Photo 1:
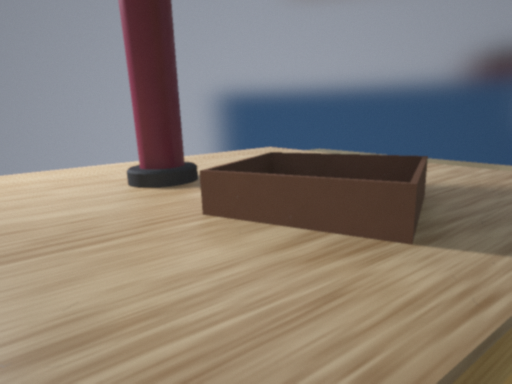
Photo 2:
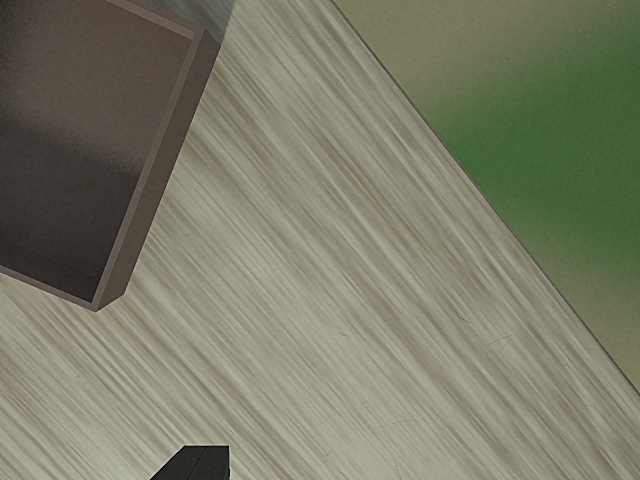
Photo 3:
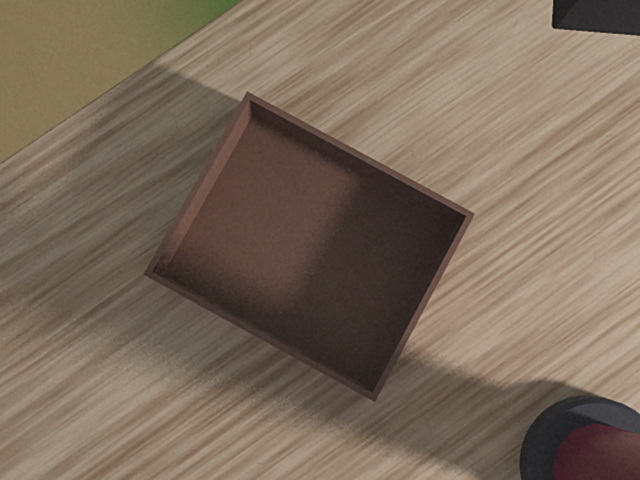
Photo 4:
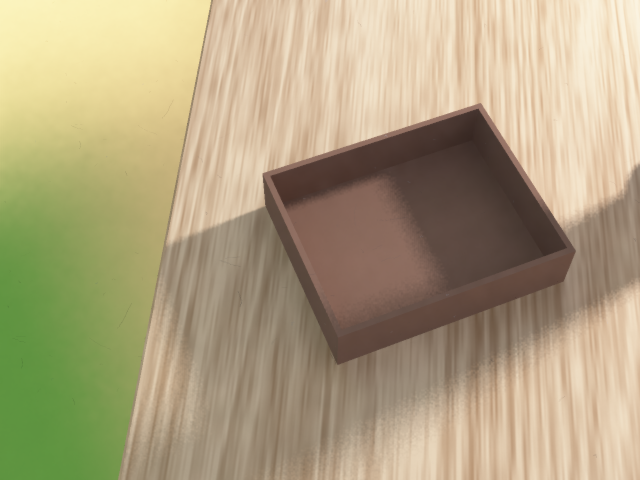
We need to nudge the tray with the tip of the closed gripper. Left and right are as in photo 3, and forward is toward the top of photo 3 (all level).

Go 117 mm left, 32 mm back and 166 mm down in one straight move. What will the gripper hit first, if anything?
The tray
